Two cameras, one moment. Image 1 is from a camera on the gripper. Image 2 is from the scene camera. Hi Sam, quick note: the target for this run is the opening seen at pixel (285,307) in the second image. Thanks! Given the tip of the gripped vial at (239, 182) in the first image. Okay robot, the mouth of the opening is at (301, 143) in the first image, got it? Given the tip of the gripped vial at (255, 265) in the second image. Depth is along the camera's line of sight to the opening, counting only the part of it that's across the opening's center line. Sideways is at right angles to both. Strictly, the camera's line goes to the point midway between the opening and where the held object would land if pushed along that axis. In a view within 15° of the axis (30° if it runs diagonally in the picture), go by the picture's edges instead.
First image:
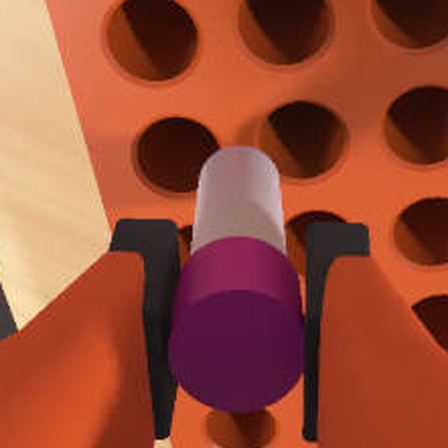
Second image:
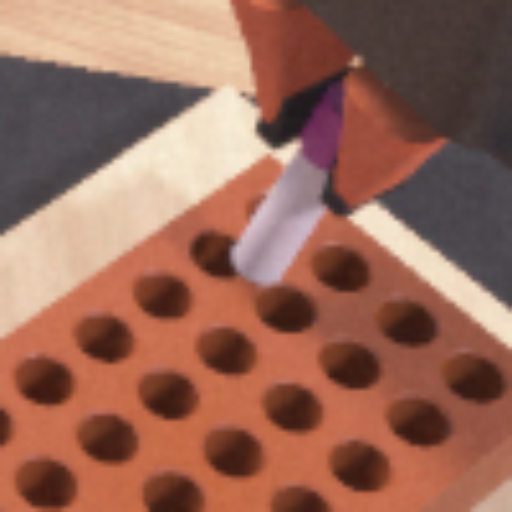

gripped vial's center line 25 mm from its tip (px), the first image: (238, 247)
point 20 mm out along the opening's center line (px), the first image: (300, 211)
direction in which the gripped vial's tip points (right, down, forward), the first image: [-0.05, -0.42, 0.90]
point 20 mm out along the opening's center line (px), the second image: (308, 252)
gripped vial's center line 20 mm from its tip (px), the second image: (293, 207)
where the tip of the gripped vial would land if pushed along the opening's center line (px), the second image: (248, 283)
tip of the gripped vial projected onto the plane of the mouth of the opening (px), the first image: (241, 160)
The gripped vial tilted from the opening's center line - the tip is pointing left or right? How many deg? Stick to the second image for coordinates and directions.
8° left
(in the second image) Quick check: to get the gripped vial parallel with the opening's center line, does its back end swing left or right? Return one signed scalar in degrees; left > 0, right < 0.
8
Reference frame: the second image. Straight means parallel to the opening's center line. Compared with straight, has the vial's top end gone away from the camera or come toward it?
Away
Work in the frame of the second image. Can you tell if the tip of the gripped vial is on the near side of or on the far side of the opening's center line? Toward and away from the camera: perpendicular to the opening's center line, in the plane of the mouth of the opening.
far side
